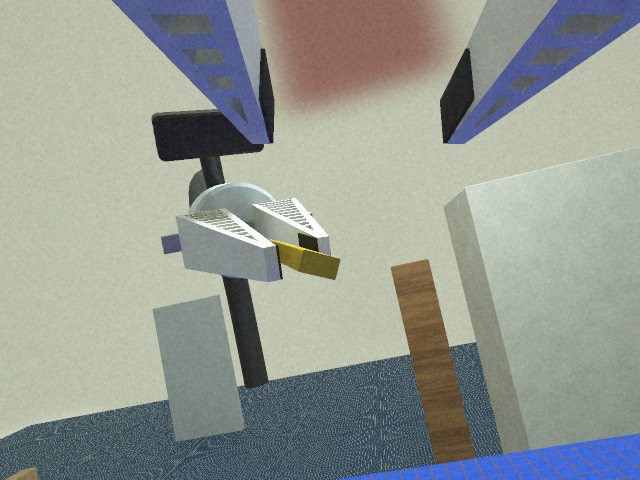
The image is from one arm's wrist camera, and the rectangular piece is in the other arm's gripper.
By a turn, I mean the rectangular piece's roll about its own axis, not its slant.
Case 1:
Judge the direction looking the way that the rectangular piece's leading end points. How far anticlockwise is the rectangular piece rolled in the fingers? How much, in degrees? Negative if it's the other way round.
24
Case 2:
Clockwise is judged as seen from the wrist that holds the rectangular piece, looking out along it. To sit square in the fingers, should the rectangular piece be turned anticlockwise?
no
